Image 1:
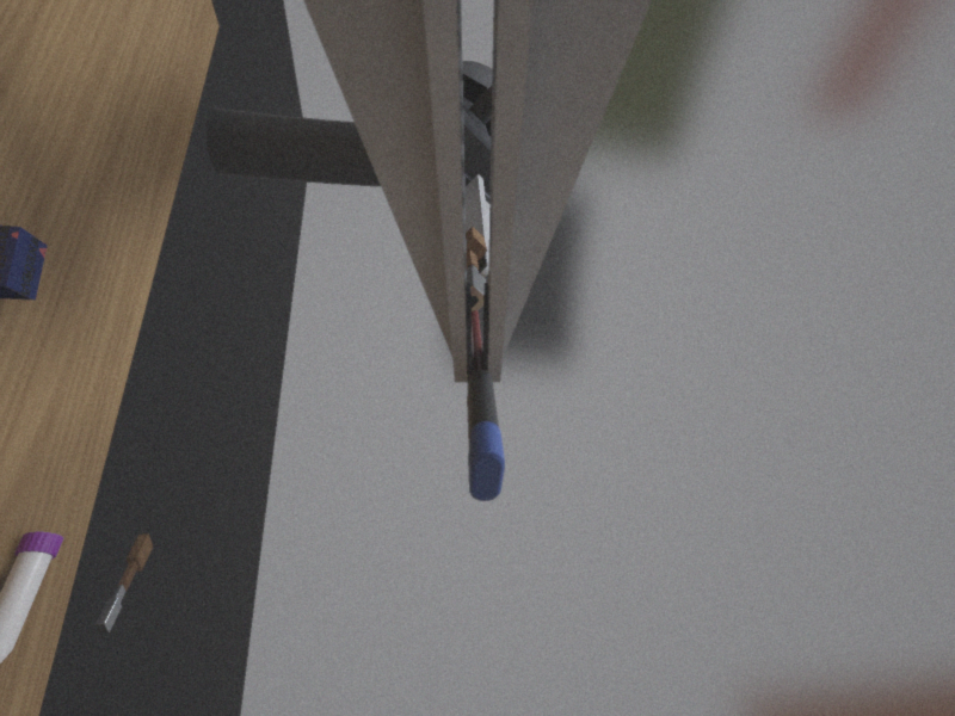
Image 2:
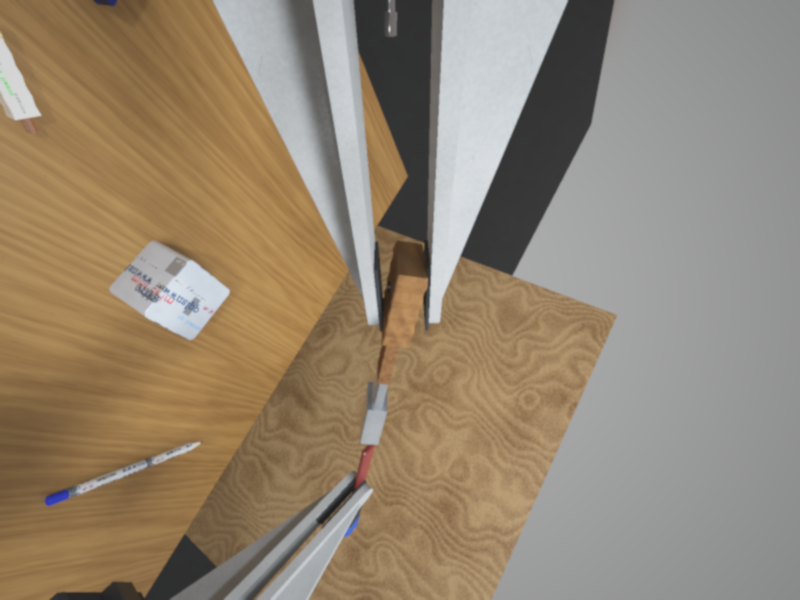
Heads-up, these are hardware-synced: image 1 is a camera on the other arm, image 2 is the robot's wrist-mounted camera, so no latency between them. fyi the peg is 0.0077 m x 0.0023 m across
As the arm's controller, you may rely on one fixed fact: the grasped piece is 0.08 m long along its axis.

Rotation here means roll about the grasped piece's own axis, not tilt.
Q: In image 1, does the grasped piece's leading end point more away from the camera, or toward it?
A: toward
